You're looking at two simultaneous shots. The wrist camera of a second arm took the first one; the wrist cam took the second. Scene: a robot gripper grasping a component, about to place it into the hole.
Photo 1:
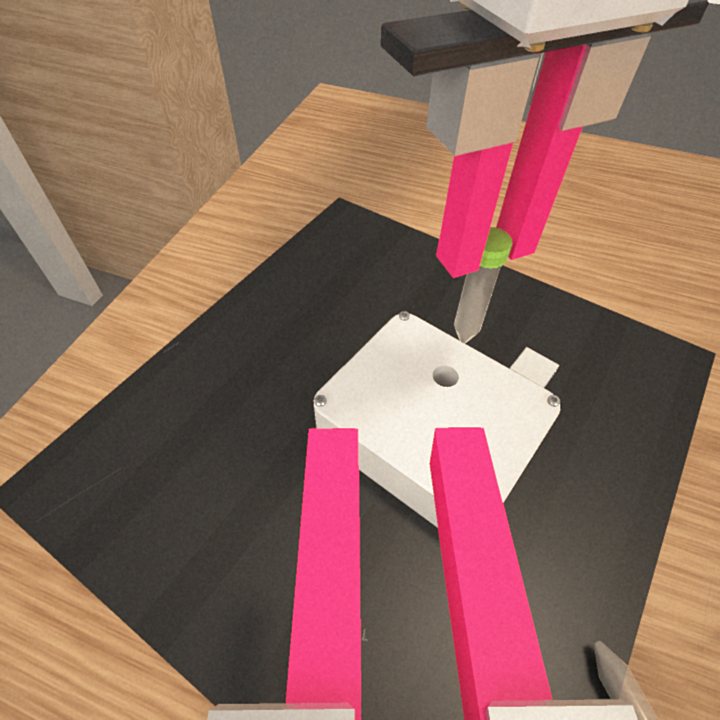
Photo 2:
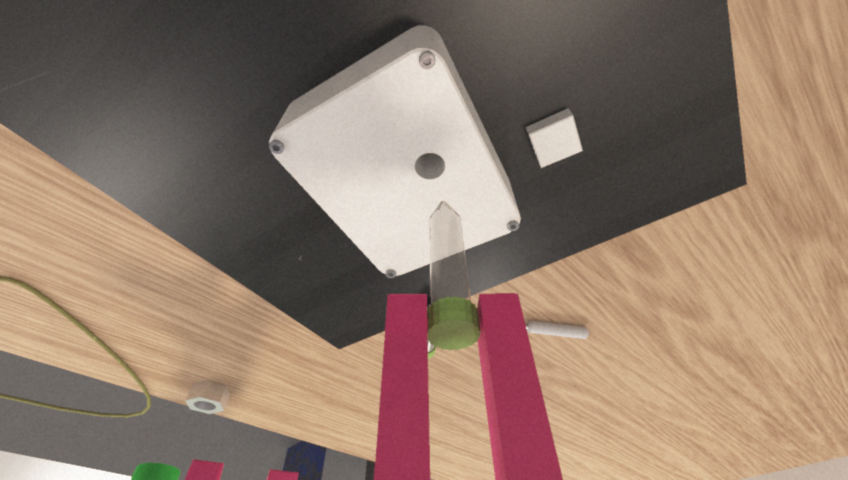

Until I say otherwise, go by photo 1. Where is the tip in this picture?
x=463, y=340
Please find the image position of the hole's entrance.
x=445, y=376
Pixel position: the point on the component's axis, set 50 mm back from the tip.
x=484, y=264
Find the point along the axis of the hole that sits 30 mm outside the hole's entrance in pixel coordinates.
x=454, y=341
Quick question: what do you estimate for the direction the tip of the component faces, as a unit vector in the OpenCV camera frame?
[-0.01, 0.60, 0.80]
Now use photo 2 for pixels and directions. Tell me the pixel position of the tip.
x=443, y=203
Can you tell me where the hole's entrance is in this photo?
x=430, y=166
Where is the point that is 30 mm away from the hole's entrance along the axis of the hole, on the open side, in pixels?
x=431, y=206
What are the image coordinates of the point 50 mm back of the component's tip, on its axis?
x=450, y=300
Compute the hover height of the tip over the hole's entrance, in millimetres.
28 mm
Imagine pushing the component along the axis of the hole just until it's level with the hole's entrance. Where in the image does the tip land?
x=440, y=167
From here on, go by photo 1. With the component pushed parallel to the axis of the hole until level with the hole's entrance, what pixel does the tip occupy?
x=453, y=373
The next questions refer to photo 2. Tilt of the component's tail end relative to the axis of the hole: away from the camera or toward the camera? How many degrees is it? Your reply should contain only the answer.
0 deg
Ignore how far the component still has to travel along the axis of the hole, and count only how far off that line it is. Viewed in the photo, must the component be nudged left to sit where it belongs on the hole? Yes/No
Yes
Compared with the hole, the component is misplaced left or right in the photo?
Right
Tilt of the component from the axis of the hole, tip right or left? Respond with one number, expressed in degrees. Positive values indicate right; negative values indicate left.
0
